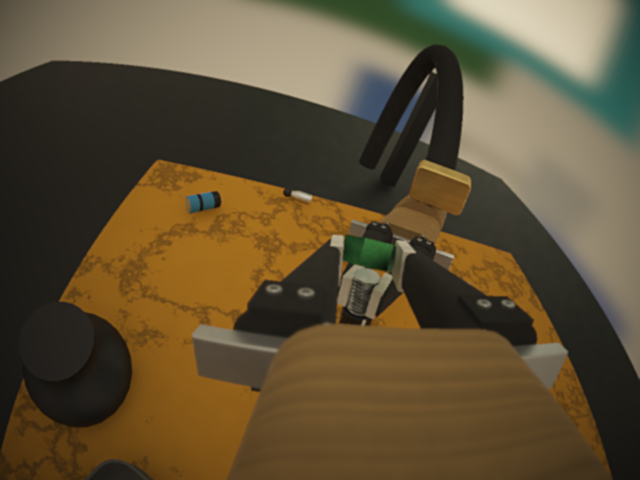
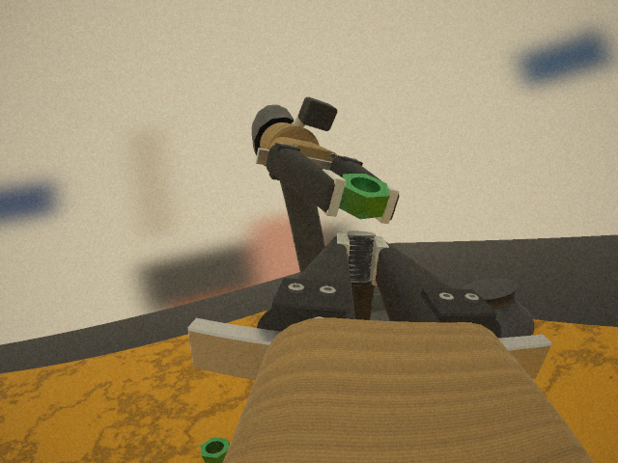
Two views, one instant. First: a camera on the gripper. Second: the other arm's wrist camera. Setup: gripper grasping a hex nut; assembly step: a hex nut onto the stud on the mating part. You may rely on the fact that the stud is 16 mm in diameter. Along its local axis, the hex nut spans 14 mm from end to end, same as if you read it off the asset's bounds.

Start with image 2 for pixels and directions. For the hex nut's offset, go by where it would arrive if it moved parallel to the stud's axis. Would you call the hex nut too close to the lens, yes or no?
No

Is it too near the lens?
No

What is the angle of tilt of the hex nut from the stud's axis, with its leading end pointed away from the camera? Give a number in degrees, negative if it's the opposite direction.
28

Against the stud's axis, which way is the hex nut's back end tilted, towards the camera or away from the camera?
Towards

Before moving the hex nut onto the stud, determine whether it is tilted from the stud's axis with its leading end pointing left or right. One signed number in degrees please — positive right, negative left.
-10

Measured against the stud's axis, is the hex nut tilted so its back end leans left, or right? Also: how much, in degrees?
Right, 10°

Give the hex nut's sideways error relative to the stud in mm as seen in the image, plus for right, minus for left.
-2.2 mm

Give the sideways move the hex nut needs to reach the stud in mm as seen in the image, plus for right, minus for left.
+2.2 mm
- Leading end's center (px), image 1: (366, 266)
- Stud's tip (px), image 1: (367, 275)
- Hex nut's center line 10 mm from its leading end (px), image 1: (370, 247)
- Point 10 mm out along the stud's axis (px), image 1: (371, 261)
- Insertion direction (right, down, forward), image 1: [-0.12, 0.87, 0.49]
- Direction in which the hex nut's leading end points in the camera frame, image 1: [-0.23, 0.97, -0.01]
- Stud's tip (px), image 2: (361, 232)
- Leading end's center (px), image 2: (359, 205)
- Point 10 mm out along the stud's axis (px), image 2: (363, 213)
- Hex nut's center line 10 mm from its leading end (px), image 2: (364, 190)
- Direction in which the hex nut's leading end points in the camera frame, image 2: [-0.14, 0.79, 0.59]
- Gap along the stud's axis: 13.8 mm
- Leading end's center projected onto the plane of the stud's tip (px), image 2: (357, 229)
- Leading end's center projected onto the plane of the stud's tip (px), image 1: (361, 286)

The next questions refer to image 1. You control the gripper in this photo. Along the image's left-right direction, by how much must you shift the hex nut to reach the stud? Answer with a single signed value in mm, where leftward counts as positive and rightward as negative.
-2.0 mm

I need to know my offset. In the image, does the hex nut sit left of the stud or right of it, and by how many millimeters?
Left of it, 2.0 mm
